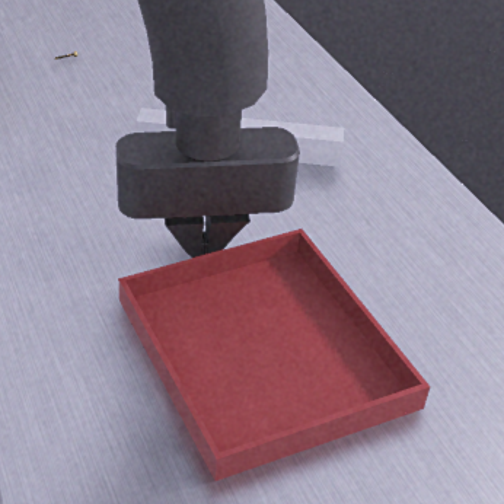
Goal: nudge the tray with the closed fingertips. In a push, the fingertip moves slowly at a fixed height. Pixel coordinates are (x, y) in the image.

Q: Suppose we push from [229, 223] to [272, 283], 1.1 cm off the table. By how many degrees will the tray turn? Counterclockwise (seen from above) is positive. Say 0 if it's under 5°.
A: -13
